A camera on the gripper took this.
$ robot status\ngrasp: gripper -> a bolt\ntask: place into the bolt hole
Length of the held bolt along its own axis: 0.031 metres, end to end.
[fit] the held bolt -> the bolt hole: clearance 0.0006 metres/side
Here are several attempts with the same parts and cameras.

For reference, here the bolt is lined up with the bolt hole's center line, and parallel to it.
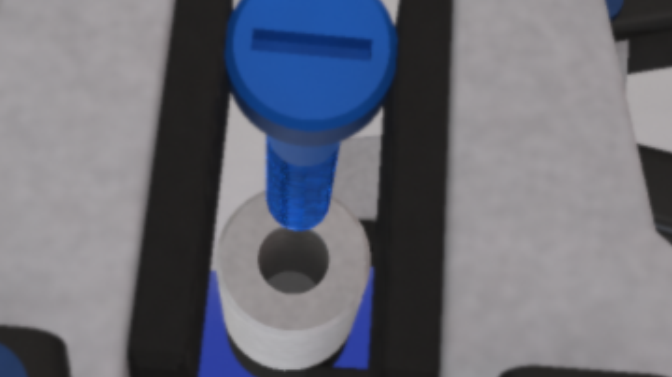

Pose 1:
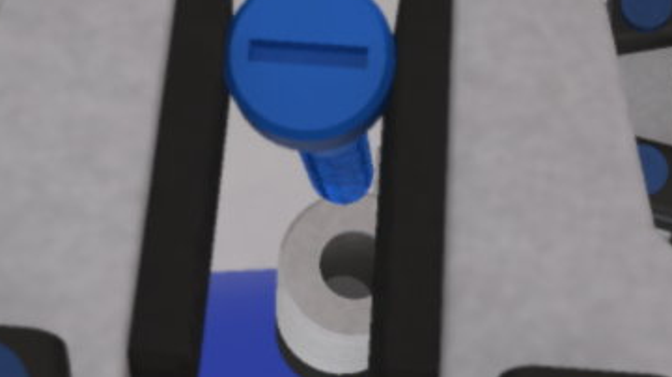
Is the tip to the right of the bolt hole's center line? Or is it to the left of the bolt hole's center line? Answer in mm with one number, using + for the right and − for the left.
-1.9

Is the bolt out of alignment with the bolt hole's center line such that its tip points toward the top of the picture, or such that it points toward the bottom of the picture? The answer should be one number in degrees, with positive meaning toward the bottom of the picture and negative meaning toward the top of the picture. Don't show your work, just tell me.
-4

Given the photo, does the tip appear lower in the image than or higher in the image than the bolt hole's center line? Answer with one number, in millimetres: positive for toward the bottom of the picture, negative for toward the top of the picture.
-1.9
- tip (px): (342,174)
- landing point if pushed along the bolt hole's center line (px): (330,238)

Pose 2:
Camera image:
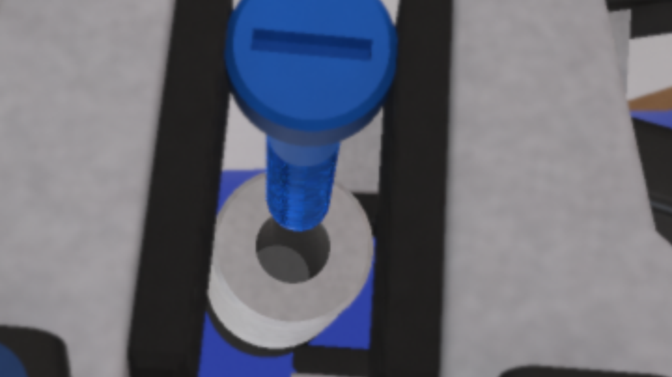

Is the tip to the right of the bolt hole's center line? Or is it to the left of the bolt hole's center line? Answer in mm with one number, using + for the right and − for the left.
-0.6

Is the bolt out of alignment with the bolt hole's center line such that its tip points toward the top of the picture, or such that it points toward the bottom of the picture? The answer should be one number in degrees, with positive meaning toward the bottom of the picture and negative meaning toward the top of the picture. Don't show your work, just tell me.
+4

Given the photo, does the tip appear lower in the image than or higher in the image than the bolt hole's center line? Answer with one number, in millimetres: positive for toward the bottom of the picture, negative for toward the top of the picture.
-1.0
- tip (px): (298,200)
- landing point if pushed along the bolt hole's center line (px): (284,231)

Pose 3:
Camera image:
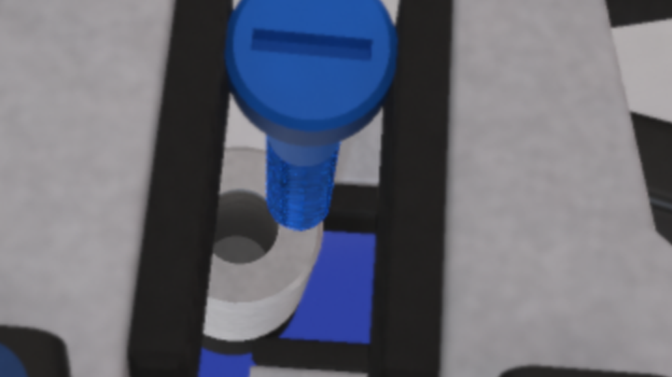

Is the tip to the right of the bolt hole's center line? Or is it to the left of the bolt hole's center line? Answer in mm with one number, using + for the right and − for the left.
+3.4

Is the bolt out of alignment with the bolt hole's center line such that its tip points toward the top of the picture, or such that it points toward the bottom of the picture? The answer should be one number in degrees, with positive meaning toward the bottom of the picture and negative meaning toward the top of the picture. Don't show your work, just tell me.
+2

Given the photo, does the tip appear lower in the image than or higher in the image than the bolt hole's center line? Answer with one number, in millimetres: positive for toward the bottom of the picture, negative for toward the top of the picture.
+0.3
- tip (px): (298,200)
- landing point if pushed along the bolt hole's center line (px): (290,232)

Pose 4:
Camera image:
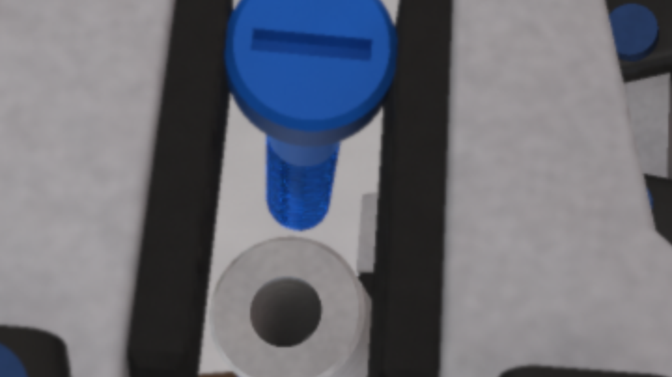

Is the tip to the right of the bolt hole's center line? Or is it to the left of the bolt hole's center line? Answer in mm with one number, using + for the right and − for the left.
+3.9

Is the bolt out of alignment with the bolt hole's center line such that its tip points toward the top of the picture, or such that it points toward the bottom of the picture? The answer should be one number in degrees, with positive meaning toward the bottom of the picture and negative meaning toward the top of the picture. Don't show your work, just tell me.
-3

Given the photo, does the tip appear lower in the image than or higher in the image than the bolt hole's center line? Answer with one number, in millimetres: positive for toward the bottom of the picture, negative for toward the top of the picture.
-3.2
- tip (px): (298,200)
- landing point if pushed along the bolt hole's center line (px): (341,267)

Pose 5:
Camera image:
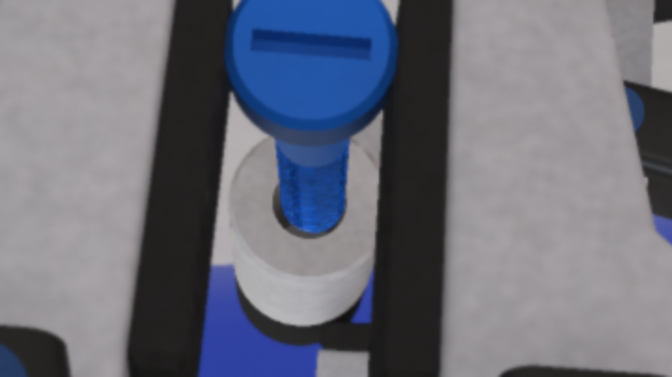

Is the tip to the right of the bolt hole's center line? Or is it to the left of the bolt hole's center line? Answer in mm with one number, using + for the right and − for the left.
0.0

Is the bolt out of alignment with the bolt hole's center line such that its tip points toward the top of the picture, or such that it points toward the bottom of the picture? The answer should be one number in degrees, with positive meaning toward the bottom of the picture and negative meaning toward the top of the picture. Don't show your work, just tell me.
0

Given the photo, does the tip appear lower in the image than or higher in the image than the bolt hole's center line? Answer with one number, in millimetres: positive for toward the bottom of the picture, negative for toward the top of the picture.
+2.9
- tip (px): (313,202)
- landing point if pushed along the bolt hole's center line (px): (308,243)
